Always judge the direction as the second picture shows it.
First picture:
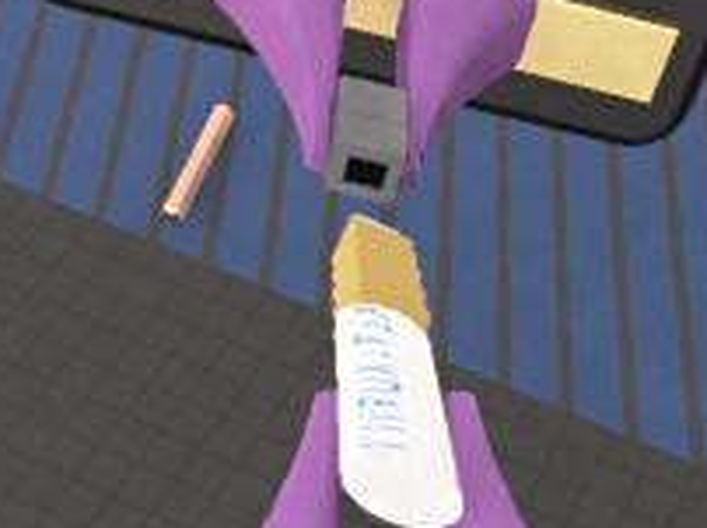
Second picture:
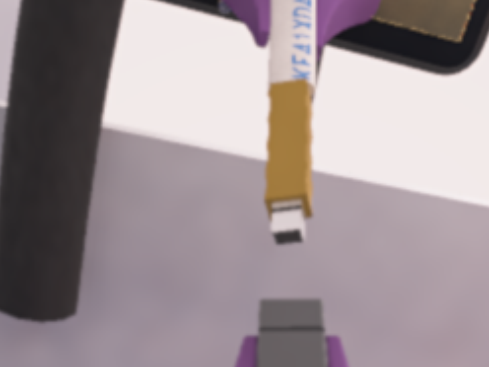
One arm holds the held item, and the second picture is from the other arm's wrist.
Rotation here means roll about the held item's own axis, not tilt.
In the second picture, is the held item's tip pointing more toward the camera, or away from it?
toward

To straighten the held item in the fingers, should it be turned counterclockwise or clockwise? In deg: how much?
clockwise, 25°
